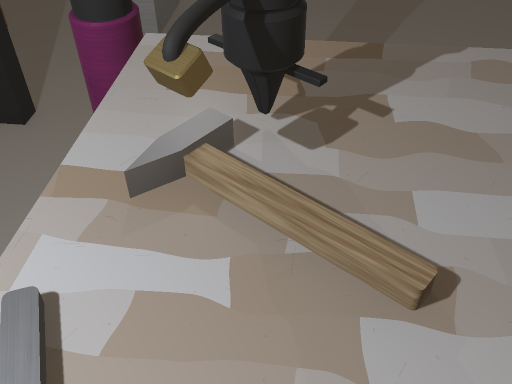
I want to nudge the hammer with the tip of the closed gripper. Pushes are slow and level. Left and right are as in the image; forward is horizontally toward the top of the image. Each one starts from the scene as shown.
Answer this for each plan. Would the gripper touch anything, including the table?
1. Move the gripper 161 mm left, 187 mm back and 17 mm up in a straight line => Yes.
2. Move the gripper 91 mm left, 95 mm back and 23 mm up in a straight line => Yes.
